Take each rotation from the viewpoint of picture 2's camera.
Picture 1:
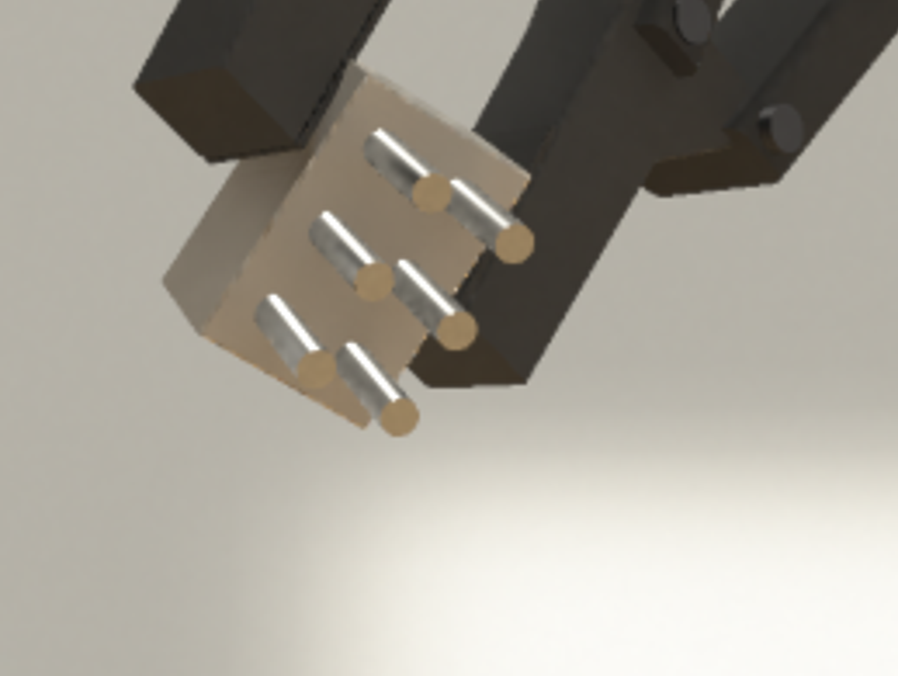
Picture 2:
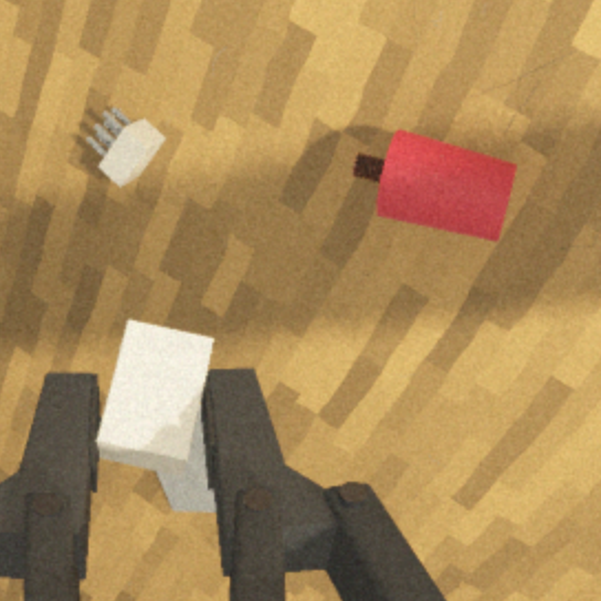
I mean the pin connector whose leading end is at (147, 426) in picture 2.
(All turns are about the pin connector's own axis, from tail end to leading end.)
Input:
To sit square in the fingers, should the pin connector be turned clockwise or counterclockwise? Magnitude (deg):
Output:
counterclockwise, 14°
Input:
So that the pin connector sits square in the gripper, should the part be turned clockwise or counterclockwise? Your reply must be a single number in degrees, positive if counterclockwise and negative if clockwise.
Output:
14
